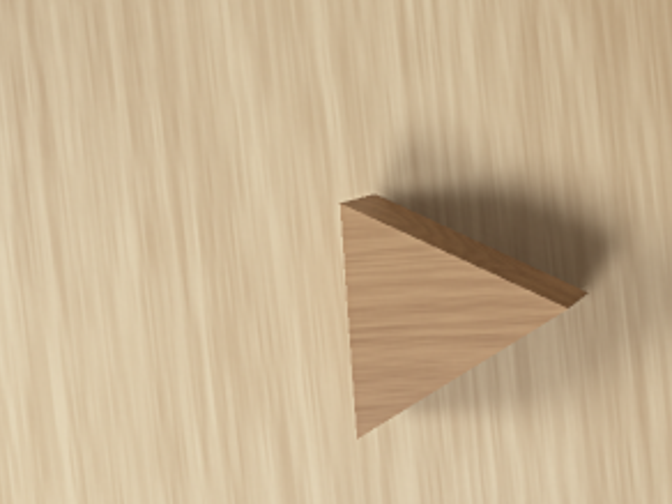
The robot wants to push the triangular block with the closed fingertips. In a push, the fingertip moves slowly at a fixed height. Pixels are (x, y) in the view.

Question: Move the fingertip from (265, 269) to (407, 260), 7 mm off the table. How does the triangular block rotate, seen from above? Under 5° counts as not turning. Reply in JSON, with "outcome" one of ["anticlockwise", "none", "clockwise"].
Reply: {"outcome": "clockwise"}

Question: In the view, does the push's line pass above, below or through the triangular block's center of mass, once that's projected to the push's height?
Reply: Above it

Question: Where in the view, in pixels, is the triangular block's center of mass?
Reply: (437, 308)

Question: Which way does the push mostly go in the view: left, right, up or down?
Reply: right
